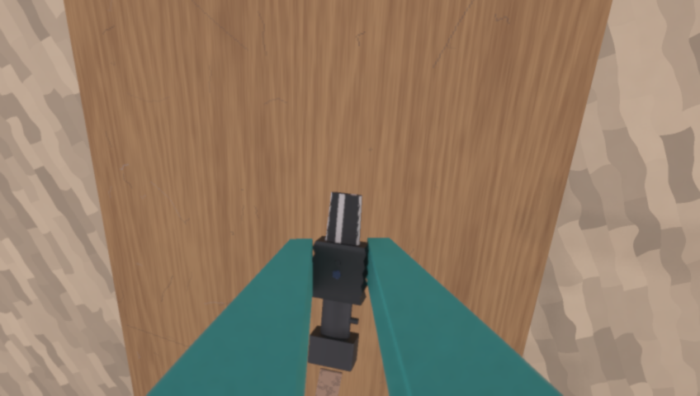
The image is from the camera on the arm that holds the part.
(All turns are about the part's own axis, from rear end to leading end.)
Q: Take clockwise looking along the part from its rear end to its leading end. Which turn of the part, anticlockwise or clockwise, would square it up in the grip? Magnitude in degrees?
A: Anticlockwise, 16°
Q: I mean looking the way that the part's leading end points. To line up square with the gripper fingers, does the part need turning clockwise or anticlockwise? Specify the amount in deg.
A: Anticlockwise, 16°
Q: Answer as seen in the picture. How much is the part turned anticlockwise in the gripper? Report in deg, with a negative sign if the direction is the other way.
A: -16
